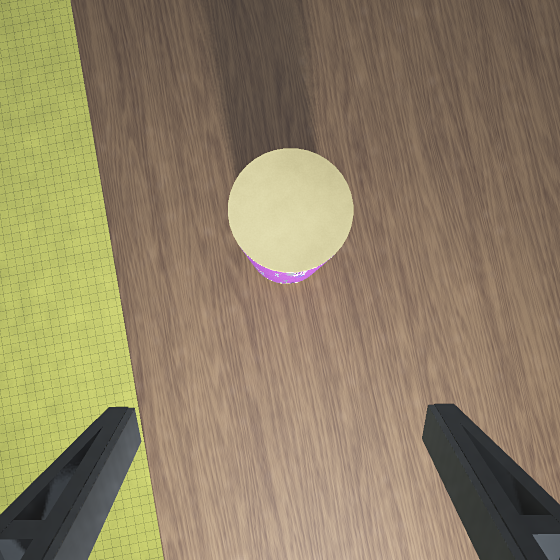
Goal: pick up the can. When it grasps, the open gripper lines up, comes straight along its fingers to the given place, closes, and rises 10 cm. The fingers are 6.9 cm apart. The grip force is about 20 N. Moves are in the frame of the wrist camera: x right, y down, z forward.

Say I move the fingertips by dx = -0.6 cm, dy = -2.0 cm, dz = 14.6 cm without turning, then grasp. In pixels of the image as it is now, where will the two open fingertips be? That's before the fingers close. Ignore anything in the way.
(218, 302) and (324, 301)

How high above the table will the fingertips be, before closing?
7.4 cm

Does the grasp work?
No.

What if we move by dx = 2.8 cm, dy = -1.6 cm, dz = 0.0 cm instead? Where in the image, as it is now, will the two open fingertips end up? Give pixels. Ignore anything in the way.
(255, 359) and (540, 356)

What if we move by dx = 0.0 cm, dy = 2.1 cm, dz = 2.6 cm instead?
(171, 458) and (391, 456)
